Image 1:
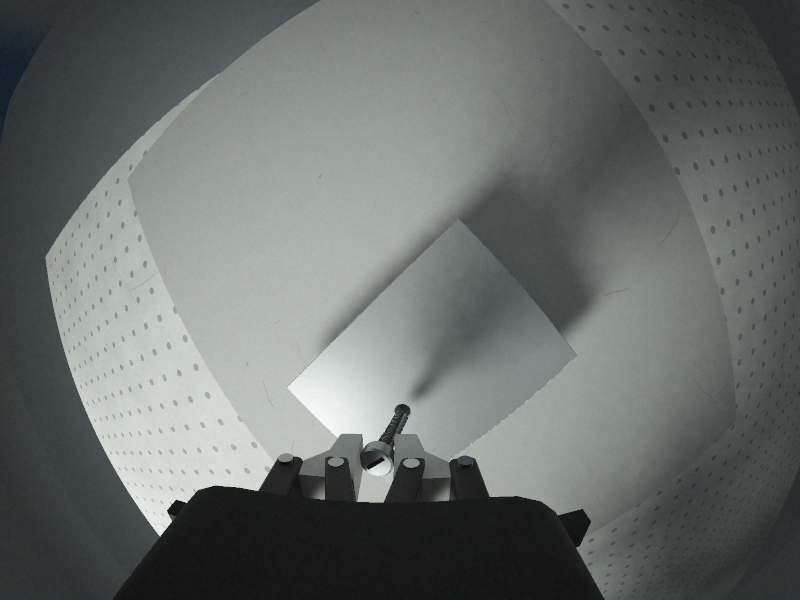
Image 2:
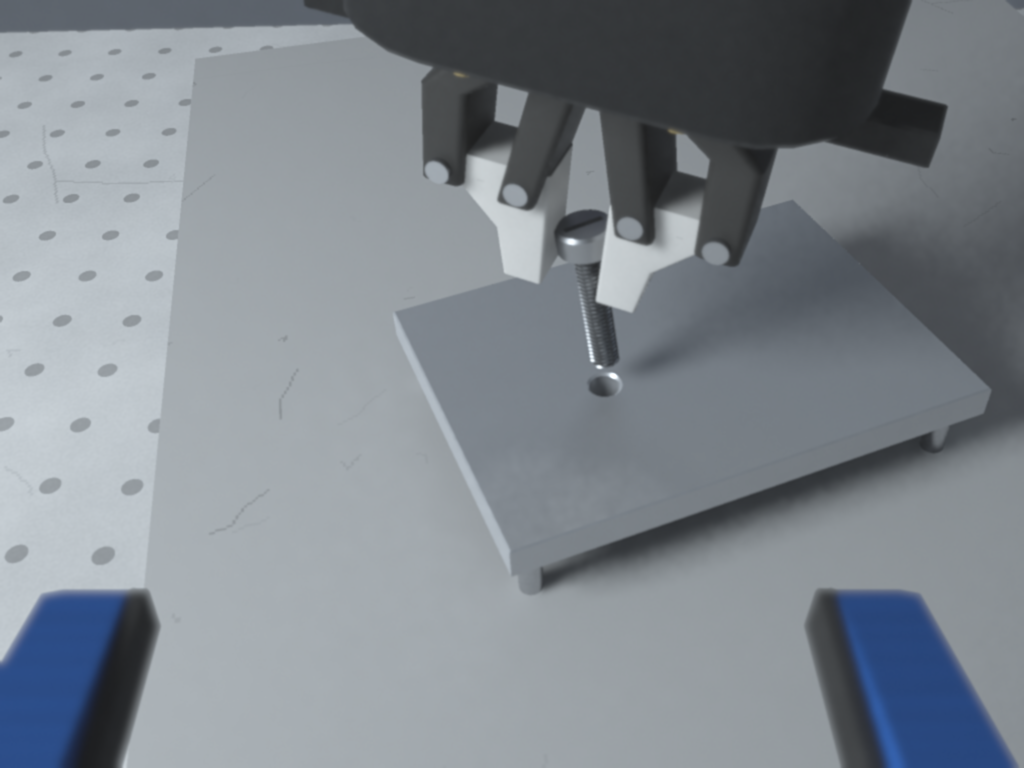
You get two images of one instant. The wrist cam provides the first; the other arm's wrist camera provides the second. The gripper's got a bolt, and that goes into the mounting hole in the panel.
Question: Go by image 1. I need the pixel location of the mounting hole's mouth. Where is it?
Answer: (402, 411)
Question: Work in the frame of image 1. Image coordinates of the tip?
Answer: (400, 416)
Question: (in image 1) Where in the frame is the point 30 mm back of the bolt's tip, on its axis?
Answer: (377, 458)
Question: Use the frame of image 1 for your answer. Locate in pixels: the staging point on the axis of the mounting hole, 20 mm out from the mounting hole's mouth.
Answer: (396, 435)
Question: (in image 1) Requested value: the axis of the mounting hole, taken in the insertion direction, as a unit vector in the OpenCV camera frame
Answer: [0.12, -0.13, 0.98]
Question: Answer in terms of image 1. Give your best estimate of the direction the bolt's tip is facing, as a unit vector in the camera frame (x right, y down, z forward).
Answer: [0.25, -0.13, 0.96]
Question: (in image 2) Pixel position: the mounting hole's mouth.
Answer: (604, 384)
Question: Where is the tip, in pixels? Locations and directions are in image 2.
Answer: (605, 360)
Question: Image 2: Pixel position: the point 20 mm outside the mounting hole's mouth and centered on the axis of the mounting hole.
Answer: (604, 310)
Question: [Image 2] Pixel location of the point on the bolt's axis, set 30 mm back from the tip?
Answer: (585, 237)
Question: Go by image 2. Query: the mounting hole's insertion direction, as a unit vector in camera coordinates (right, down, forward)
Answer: [0.06, 0.72, 0.69]
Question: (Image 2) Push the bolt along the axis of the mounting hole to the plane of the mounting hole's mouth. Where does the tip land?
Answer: (605, 382)
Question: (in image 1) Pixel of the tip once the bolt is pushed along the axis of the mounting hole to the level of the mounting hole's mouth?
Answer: (402, 409)
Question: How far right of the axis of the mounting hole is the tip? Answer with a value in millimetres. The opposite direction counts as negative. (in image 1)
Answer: 0
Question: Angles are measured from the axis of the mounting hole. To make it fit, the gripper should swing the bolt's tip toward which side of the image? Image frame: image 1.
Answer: Left
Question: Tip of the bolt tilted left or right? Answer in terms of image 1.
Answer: Right
